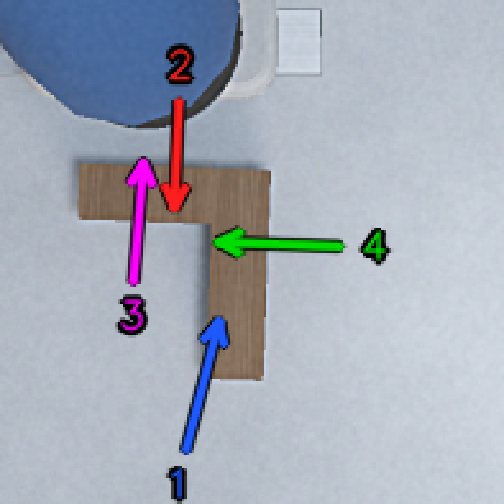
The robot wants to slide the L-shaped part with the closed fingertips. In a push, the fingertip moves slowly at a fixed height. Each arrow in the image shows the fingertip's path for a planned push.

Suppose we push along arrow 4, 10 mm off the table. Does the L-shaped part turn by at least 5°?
No
